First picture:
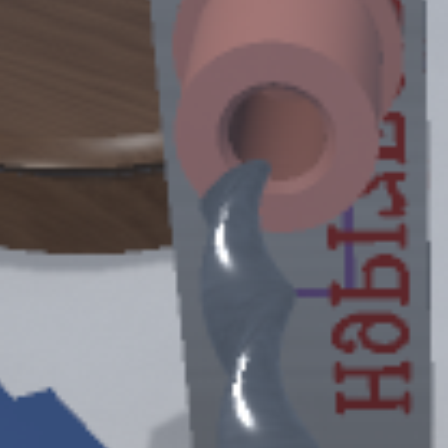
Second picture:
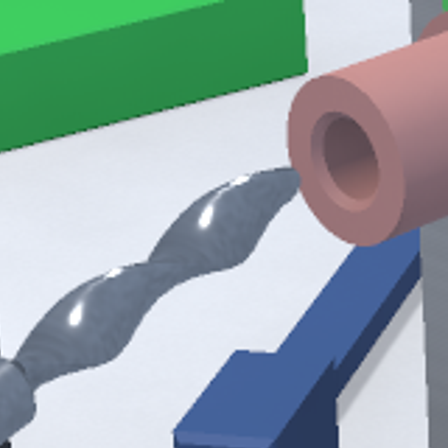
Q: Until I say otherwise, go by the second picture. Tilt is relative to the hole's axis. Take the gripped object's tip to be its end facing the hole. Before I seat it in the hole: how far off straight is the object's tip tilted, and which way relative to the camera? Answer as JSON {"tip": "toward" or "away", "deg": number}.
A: {"tip": "away", "deg": 2}
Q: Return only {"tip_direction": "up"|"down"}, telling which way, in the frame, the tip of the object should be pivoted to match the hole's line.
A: {"tip_direction": "down"}
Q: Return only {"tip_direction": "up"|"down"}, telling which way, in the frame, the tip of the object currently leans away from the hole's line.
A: {"tip_direction": "up"}
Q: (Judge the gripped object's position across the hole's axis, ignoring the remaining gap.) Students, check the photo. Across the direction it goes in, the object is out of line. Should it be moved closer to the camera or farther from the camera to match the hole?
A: Closer
